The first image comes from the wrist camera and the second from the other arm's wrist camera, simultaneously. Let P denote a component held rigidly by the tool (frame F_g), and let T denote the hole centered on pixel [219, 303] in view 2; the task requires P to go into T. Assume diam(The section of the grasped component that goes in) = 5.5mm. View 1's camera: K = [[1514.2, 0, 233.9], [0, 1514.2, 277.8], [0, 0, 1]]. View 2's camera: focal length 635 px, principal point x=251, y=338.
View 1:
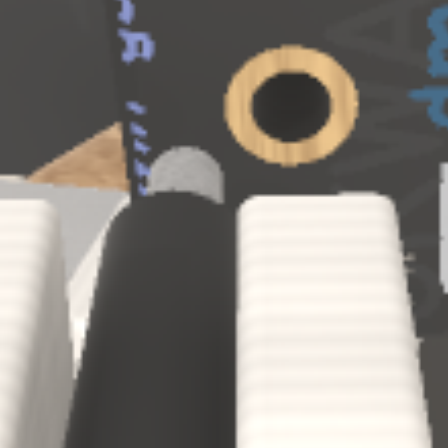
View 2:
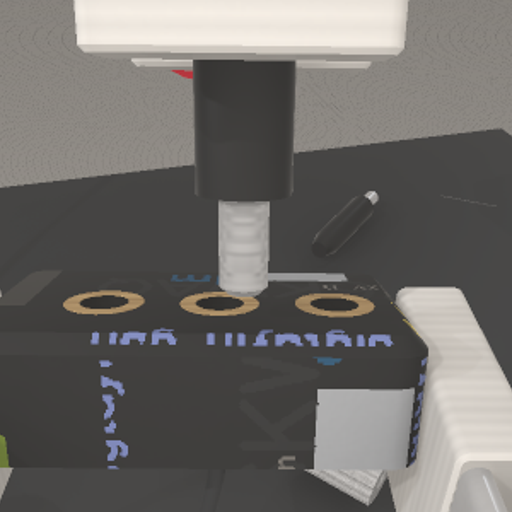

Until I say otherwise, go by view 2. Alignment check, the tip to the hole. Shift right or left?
Left
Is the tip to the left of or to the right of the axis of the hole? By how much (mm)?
Right, 2.9 mm
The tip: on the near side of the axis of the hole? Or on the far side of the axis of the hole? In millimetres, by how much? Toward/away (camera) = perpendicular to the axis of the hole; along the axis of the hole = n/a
Near side, 8.2 mm
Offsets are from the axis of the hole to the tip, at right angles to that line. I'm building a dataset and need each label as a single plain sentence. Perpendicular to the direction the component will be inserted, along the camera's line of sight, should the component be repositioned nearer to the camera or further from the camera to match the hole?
It should be repositioned further from the camera.
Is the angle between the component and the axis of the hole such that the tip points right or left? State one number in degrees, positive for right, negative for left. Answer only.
0.2
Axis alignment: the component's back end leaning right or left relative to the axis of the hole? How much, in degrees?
Left, 0.2°
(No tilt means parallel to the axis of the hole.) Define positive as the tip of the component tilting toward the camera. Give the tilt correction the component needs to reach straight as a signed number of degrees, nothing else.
1.7
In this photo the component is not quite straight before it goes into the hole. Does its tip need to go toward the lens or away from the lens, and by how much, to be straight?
Toward the lens, 1.7°
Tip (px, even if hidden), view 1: x=186, y=173
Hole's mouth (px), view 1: x=291, y=106
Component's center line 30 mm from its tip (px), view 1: x=155, y=430
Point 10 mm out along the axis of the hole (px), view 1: x=294, y=173
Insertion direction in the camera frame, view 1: [0.01, -0.57, 0.82]
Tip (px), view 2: x=243, y=291
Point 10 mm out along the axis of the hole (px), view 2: x=219, y=224
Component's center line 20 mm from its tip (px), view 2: x=244, y=103
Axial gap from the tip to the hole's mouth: 3.9 mm
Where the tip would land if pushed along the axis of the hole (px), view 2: x=243, y=324
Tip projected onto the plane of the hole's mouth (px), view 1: x=188, y=148
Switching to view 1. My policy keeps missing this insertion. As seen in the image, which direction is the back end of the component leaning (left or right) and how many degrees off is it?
Left, 1.7 degrees
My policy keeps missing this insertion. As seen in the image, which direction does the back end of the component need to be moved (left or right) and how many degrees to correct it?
Right, 1.7 degrees
